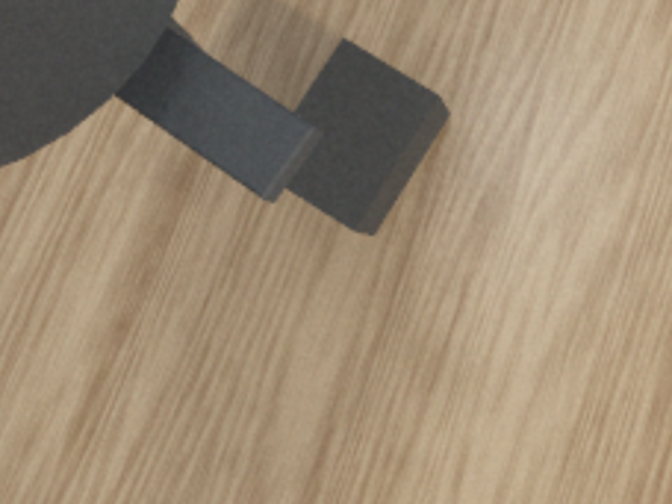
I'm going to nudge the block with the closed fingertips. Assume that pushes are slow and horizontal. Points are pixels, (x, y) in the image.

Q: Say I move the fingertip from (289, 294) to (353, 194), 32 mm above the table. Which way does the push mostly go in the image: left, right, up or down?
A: up

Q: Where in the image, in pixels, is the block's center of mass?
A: (359, 140)

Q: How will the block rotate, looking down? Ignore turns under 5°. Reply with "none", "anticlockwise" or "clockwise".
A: anticlockwise
